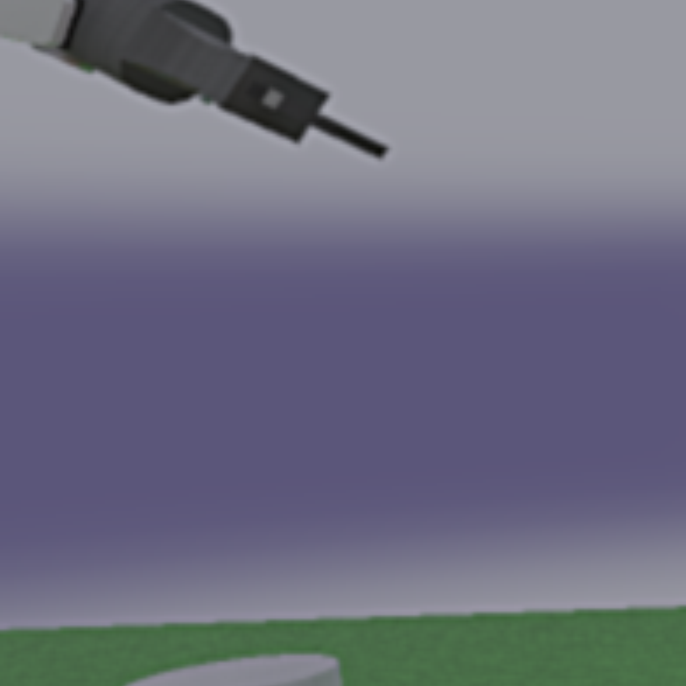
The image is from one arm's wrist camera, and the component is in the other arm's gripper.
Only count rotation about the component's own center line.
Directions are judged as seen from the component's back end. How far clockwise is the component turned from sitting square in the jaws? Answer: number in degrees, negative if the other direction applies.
-16
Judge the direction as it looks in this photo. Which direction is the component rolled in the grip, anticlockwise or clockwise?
clockwise
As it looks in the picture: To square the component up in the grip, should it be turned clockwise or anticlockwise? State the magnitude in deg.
anticlockwise, 16 deg
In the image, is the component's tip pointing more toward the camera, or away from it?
toward
